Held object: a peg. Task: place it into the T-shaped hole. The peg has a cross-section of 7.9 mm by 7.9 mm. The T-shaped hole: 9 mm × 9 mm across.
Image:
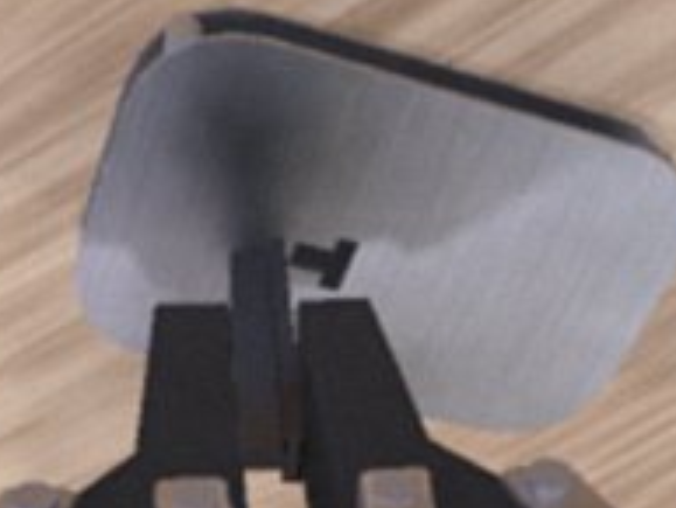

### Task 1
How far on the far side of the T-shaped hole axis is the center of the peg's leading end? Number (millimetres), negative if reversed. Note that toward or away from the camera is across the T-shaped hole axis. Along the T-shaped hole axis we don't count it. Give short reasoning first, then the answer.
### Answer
Leading end at (256, 259), T-shaped hole at (320, 260)
Gap along the axis ≈ 0.3 mm
Pushed straight in, it lands at (255, 258)
Its miss has a component of 12.7 px toward the camera
Scale that way ≈ 5.75 px/mm
Offset = 12.7 / 5.75 = 2.2 mm
So: -2.2
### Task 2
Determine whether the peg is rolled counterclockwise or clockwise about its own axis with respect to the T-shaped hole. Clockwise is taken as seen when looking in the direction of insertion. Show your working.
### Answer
Across its leading end, its midline runs from (231, 259) to (280, 259)
Matched to the T-shaped hole, that would run from (233, 253) to (278, 265)
So it's rolled about 18° counterclockwise
So: Counterclockwise
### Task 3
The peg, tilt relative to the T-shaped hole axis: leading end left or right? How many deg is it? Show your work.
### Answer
Leading end at (256, 259)
30 mm back along its center line: (264, 401)
If it were straight, that would be at (270, 393)
The difference has a component of 6.9 px left
At about 8.23 px/mm, that's 6.9 / 8.23 = 0.8 mm
Its back end leans asin(0.8 / 30) = 2° that way, so its leading end points right
So: 2° right
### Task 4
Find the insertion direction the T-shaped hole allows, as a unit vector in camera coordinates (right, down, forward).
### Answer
[0.01, -0.38, 0.92]
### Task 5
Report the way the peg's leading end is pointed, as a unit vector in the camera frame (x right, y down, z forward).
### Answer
[0.03, -0.42, 0.91]
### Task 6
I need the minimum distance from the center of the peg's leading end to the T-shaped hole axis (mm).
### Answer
9.4
